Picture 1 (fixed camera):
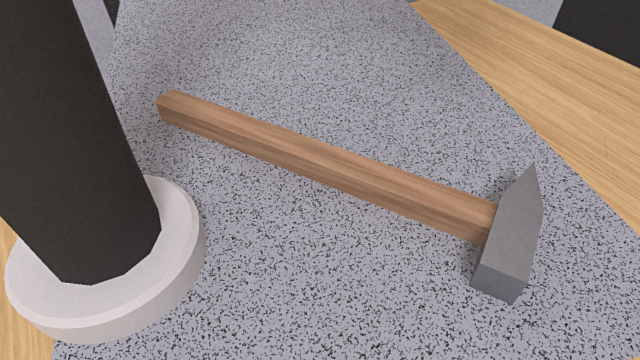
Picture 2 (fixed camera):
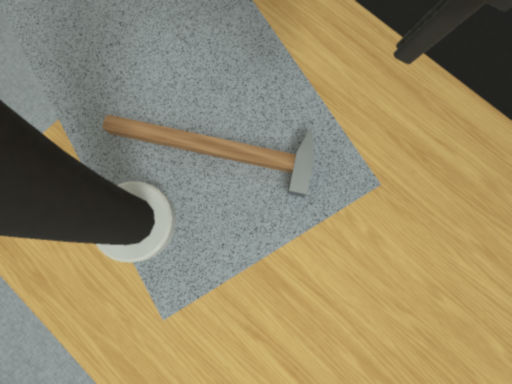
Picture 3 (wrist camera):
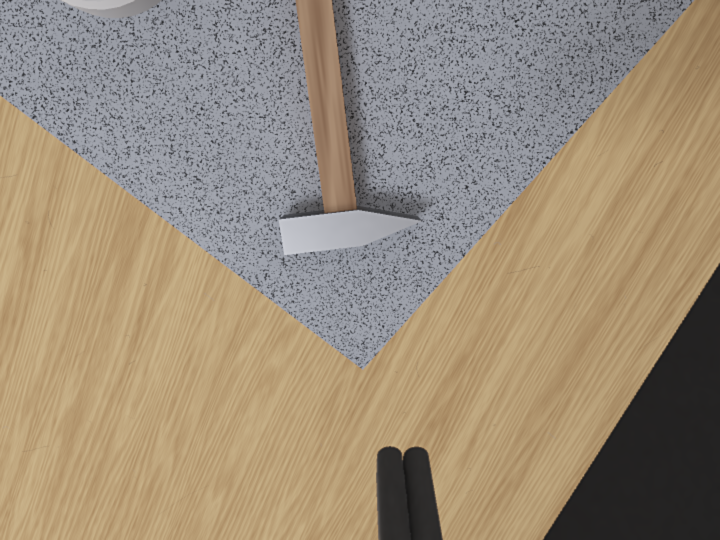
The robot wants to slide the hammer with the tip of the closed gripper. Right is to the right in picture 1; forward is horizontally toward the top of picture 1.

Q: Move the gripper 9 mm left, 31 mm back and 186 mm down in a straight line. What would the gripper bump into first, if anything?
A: Nothing
